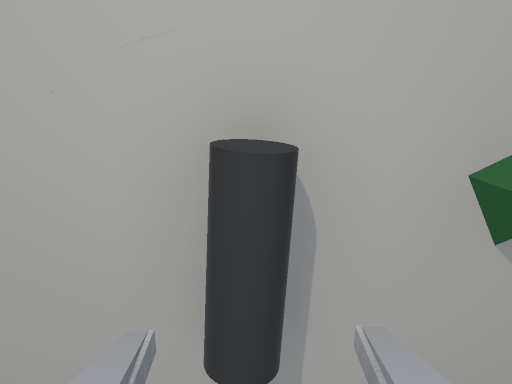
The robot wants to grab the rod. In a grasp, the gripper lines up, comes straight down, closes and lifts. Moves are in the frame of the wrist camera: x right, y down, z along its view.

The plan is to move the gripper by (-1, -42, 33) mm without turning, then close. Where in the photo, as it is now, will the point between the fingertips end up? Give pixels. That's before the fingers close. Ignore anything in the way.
(251, 182)

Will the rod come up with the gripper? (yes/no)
yes
